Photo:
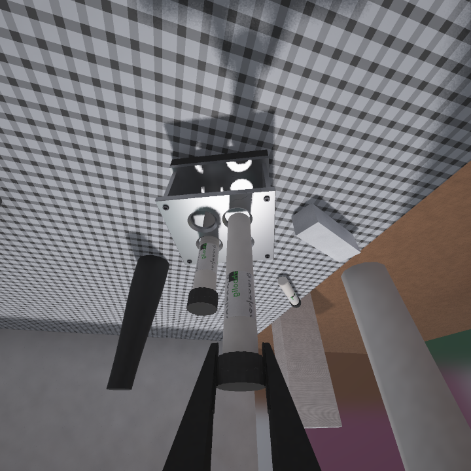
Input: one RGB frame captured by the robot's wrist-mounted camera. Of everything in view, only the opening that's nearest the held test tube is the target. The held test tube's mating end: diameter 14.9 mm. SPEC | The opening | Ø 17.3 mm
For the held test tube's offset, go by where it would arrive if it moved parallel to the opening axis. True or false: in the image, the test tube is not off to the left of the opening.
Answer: True
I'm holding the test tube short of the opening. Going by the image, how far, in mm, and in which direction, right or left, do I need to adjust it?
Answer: 1.1 mm, left
